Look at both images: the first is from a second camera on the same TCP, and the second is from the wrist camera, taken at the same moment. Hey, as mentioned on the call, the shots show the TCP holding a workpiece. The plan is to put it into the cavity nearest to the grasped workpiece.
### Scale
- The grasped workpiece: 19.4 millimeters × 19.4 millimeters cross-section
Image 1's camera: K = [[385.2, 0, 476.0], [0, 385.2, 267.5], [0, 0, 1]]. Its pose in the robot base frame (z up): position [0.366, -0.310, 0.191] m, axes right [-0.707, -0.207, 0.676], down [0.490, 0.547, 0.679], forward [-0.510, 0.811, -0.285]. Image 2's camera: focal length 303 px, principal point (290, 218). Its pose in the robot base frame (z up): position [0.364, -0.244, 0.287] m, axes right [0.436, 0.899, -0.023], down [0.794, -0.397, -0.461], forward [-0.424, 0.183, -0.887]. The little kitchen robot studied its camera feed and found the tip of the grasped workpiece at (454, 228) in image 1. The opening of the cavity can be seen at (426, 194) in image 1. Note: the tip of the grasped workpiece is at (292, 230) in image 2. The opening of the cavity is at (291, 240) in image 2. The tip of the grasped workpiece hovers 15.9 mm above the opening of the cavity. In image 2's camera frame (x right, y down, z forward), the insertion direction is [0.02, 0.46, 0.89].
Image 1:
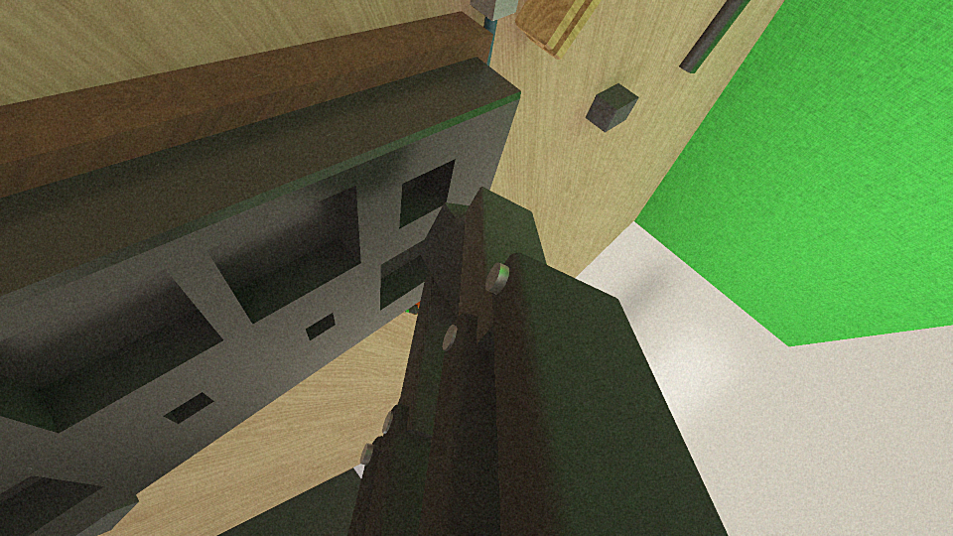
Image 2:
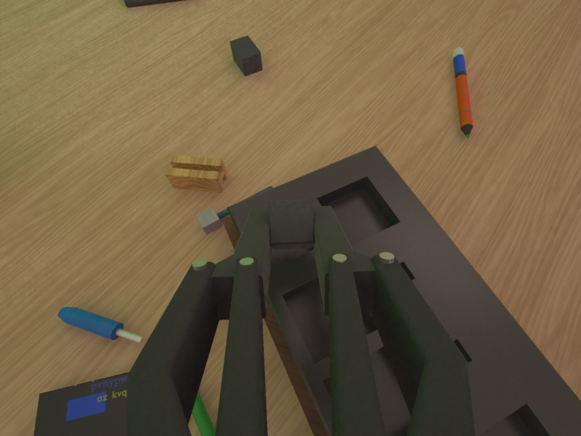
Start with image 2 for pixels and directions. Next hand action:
Swing the workpiece's rear end 18° away from the camera, pivoting on its tip. Turn it 24° counterclockwise, as seen from its rear end. Shift the workpiece 0.0015 m away from the camera. Then slide it straight in.
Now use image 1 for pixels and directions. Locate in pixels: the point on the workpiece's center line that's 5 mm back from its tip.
(461, 238)
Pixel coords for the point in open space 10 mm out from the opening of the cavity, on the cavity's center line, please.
(446, 214)
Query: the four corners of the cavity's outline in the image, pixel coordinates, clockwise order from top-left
(402, 183), (455, 158), (446, 203), (399, 229)
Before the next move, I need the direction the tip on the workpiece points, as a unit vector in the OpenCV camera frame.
[-0.48, -0.71, 0.52]
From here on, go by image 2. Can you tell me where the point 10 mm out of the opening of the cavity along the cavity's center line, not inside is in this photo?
(291, 232)
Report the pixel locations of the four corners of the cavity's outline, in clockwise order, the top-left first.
(267, 232), (299, 217), (316, 247), (282, 263)
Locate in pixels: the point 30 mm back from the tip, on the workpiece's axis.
(291, 221)
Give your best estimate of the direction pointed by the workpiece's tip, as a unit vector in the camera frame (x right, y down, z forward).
[0.02, 0.17, 0.99]
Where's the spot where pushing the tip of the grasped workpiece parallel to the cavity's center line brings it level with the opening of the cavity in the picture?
(292, 242)
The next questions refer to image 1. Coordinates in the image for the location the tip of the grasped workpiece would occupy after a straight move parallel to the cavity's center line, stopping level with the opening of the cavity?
(422, 196)
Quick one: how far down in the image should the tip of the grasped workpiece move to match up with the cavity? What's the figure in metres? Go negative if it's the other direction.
-0.0013
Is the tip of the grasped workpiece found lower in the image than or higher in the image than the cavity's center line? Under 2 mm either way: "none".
none
